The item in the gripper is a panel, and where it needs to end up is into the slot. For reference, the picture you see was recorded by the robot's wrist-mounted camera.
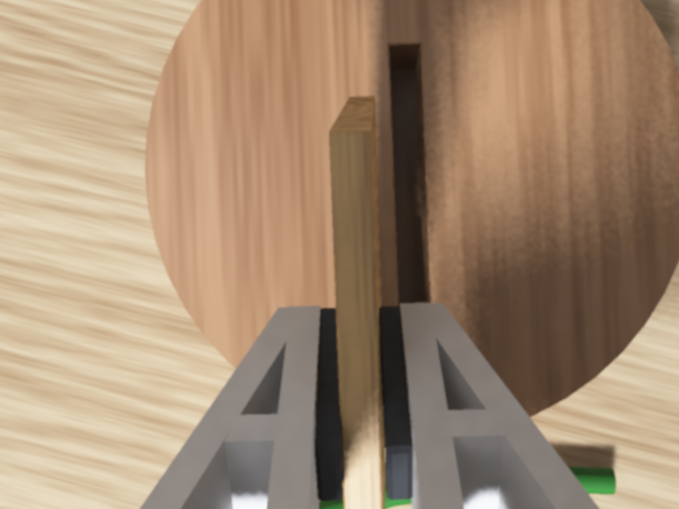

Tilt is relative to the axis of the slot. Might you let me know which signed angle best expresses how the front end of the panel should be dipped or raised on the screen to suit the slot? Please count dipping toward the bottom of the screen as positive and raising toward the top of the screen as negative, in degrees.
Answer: +13°
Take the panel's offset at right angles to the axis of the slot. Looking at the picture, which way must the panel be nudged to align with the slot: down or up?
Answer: Up
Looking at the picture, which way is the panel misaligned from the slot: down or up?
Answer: Down
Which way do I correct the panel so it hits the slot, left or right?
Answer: right
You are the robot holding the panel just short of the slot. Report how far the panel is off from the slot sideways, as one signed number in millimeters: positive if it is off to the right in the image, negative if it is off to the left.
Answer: -7.2 mm
